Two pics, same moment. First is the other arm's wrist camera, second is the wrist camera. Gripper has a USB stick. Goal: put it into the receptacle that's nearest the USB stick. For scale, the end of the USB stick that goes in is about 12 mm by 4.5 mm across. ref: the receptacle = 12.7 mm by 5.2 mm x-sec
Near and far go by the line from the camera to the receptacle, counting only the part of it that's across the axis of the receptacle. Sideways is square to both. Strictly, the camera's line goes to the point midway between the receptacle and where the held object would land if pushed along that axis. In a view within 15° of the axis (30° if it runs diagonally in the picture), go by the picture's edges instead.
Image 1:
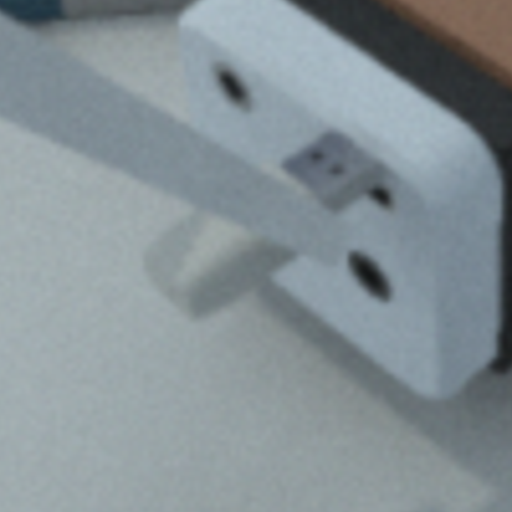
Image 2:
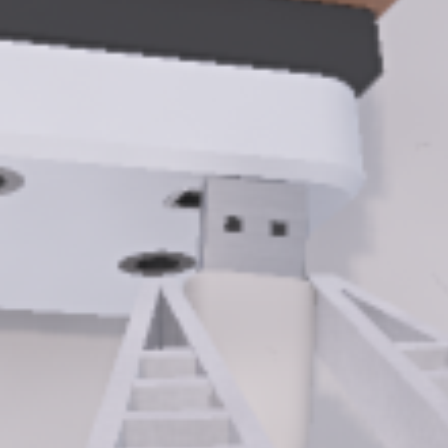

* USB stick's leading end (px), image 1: (359, 153)
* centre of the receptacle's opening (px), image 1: (363, 181)
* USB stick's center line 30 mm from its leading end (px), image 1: (201, 264)
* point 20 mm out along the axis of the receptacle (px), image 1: (270, 256)
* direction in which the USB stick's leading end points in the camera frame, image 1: [0.74, -0.53, 0.42]
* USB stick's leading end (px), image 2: (254, 185)
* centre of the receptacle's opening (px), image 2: (225, 202)
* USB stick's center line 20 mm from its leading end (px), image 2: (245, 353)
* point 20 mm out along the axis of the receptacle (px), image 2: (235, 362)
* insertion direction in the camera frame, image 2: [0.01, -0.90, 0.43]
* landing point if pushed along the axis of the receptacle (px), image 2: (254, 179)
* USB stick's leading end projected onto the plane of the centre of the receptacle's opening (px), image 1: (363, 150)
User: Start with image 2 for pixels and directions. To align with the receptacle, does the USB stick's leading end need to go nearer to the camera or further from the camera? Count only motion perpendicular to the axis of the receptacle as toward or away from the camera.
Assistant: further
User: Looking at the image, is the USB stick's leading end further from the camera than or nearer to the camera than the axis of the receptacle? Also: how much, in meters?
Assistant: nearer, 0.0070 m
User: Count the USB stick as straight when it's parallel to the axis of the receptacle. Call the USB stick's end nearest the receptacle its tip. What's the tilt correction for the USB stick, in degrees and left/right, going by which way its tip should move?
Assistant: 6.7° left
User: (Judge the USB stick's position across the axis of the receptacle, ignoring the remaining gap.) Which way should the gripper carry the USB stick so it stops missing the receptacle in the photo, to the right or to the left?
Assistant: It should carry it to the left.
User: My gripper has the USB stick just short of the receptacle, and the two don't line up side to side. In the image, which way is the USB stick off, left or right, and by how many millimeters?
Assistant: Right, 3.6 mm
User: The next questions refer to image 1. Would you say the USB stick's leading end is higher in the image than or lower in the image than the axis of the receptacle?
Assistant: higher
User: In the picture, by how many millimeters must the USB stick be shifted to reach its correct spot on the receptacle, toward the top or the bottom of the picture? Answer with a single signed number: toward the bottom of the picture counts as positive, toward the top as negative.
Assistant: +3.8 mm
